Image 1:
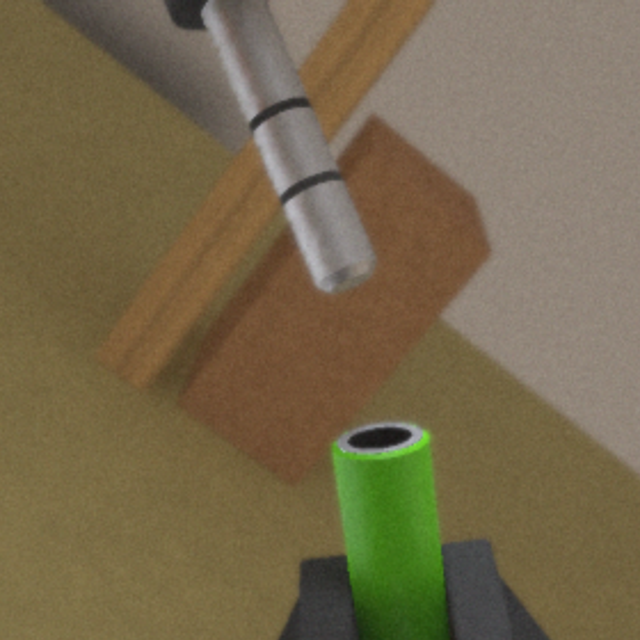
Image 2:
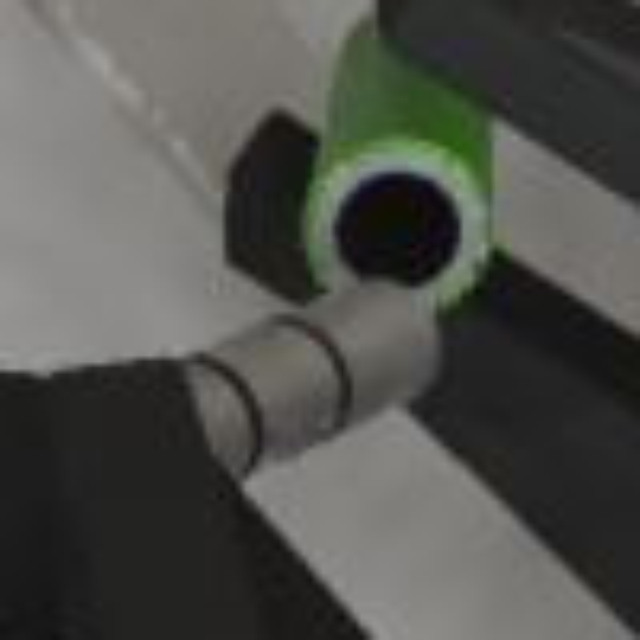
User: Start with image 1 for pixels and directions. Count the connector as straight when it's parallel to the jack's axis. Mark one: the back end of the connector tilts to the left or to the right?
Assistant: left
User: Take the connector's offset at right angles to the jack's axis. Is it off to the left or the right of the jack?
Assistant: left
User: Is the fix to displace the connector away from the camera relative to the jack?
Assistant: Yes
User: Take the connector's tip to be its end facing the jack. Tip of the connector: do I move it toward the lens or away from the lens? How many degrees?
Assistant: Away from the lens, 24.5°
